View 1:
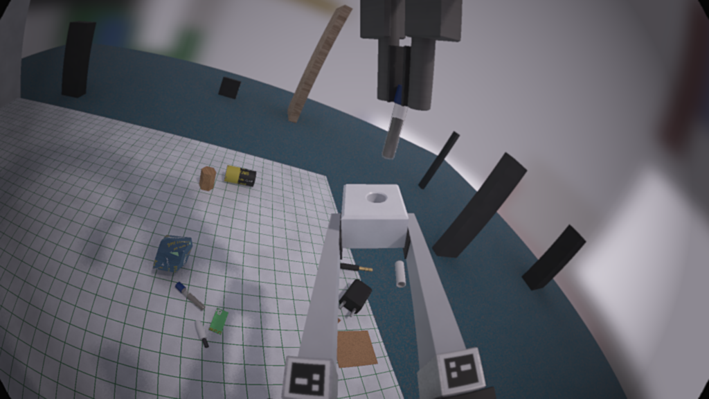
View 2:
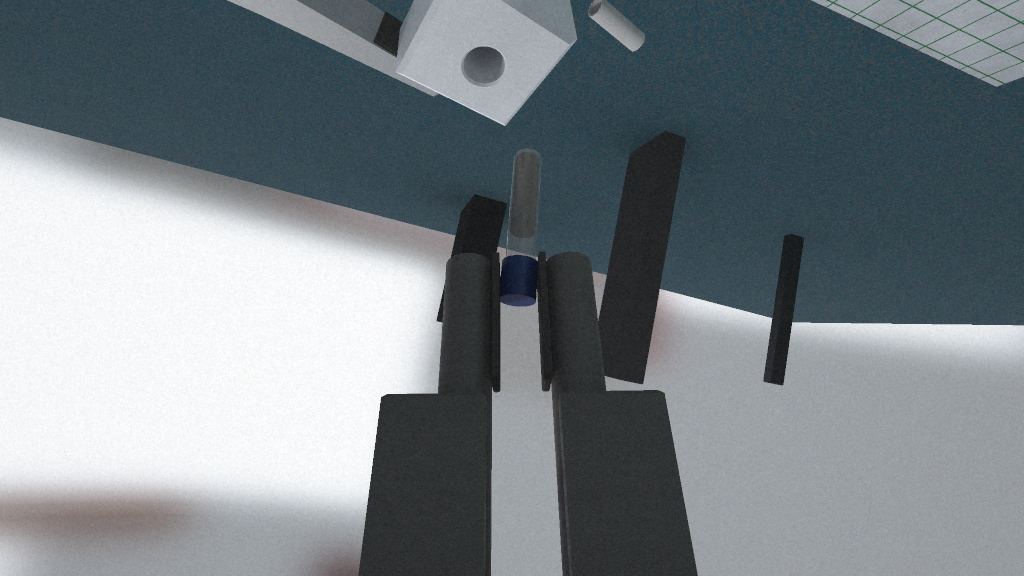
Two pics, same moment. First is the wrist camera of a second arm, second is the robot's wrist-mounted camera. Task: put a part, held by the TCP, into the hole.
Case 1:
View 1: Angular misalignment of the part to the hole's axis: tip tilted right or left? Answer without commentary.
Left
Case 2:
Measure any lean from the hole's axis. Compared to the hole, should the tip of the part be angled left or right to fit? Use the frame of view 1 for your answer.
Right.
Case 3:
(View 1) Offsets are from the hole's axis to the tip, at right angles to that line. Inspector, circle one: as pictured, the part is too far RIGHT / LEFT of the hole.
Right
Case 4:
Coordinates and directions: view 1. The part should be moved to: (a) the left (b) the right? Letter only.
a
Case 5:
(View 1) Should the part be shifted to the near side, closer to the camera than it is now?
Yes
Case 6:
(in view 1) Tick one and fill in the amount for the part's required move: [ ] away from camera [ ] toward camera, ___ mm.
Toward camera, 20.6 mm
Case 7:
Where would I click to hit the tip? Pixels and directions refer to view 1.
[387, 157]
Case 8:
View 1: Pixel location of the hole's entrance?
[376, 197]
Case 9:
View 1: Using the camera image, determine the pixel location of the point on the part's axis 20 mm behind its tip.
[395, 127]
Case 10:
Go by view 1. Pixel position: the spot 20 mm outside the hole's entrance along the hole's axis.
[377, 166]
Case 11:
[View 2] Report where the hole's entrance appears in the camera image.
[484, 67]
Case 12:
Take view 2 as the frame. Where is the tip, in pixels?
[528, 156]
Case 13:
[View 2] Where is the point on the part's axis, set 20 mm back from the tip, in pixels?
[523, 214]
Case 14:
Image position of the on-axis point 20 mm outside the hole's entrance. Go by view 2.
[486, 115]
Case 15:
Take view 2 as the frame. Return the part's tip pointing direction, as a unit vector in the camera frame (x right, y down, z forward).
[0.07, -0.94, 0.35]
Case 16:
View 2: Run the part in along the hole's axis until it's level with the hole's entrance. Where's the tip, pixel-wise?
[524, 114]
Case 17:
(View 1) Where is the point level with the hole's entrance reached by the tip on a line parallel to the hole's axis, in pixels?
[385, 182]
